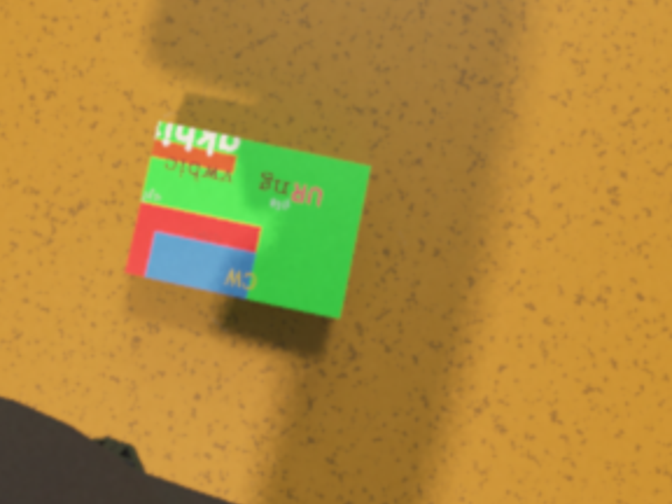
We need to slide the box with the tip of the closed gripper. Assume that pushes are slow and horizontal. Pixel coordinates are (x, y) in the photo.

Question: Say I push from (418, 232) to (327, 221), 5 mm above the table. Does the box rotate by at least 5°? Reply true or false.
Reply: false
